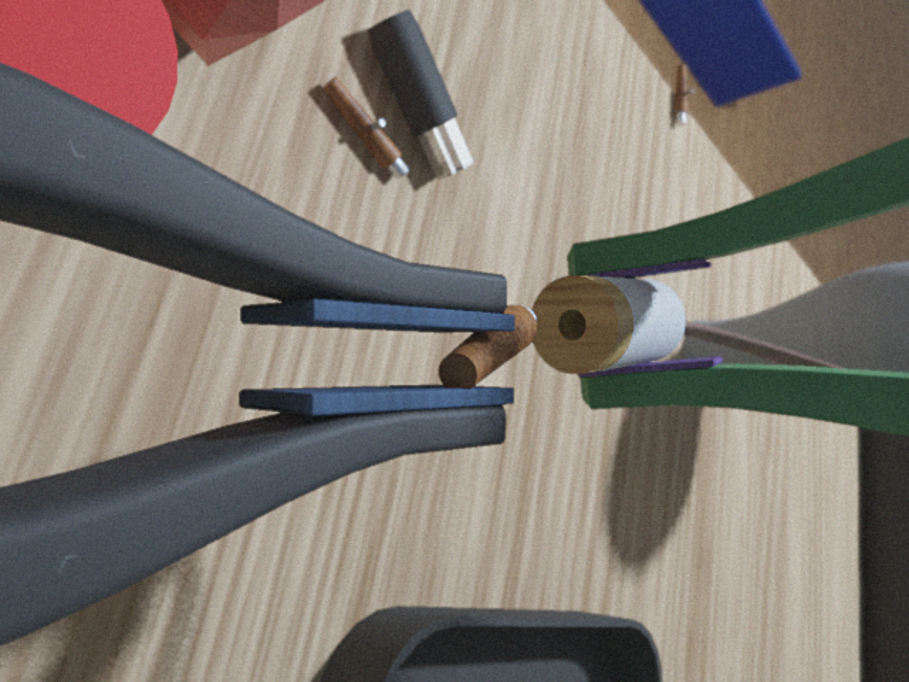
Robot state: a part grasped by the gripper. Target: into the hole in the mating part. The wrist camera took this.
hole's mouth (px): (572, 324)
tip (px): (522, 321)
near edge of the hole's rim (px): (586, 324)
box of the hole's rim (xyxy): [558, 309, 586, 340]
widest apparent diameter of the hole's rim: 31 px
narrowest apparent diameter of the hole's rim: 28 px
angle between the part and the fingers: 29°
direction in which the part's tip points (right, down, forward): [0.31, -0.21, 0.93]
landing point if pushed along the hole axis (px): (569, 319)
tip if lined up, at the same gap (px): (524, 327)
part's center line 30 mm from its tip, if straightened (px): (396, 326)
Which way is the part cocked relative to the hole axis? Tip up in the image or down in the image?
up
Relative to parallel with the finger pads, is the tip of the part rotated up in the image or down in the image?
up
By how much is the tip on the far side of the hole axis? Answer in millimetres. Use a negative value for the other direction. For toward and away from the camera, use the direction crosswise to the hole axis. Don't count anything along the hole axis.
0.4
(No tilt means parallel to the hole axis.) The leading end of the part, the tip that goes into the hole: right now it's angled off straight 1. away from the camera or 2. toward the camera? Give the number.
1
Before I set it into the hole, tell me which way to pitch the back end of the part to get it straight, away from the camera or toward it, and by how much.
Away from the camera by 18°
